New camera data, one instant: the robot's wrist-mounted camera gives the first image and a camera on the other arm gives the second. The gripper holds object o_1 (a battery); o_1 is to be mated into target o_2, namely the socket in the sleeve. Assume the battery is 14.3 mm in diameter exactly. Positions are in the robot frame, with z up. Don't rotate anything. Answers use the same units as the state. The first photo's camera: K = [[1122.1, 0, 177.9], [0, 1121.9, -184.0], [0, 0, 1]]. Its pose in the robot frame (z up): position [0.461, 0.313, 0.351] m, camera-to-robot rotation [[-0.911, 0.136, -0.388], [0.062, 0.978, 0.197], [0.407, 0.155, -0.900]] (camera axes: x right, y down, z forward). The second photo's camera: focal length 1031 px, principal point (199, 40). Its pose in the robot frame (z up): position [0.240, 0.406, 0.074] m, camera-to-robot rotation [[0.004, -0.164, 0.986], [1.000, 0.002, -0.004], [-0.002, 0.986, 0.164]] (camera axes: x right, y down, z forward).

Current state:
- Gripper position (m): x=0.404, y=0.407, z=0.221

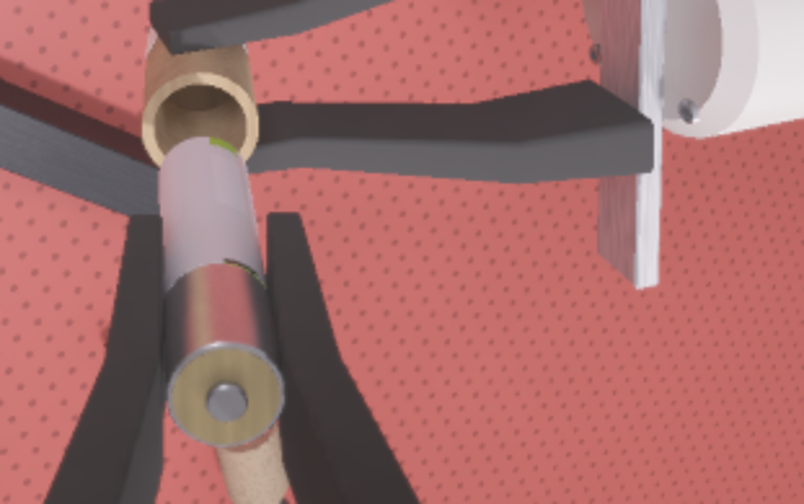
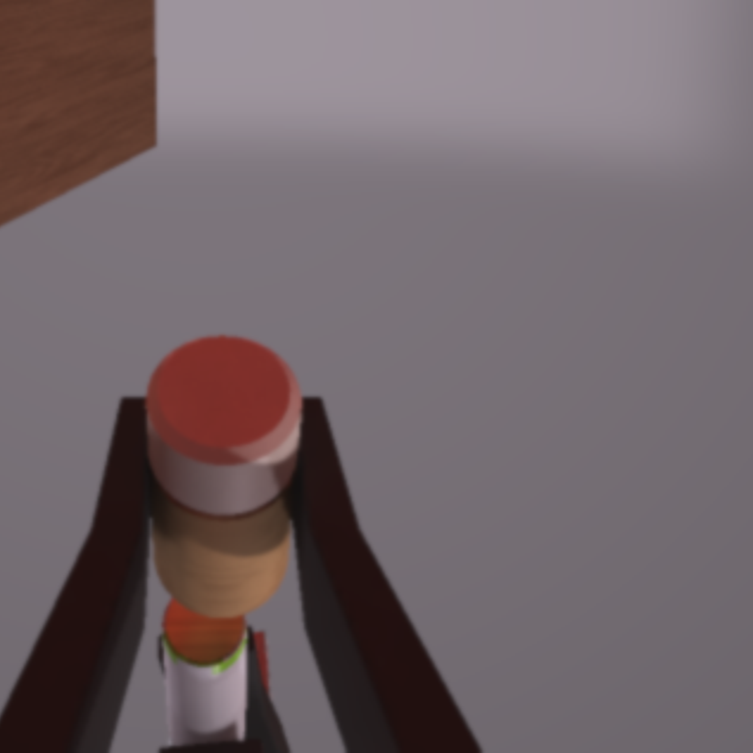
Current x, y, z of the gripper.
x=0.404, y=0.407, z=0.221

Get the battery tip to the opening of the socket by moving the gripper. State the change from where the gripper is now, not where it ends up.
x=-0.009, y=0.003, z=-0.020
